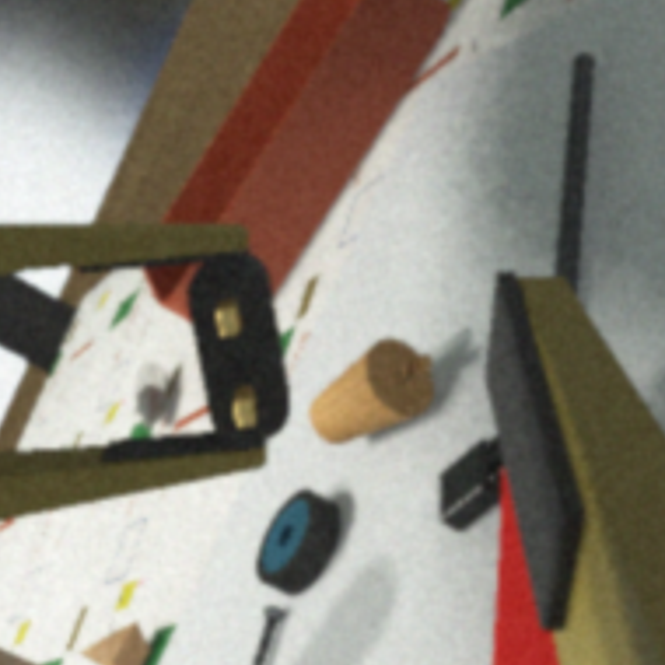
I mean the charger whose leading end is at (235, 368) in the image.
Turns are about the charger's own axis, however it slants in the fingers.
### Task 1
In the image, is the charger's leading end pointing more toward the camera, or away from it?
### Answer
Toward

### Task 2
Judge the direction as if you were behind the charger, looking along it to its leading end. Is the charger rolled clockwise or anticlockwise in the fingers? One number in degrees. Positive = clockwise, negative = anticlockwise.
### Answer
5
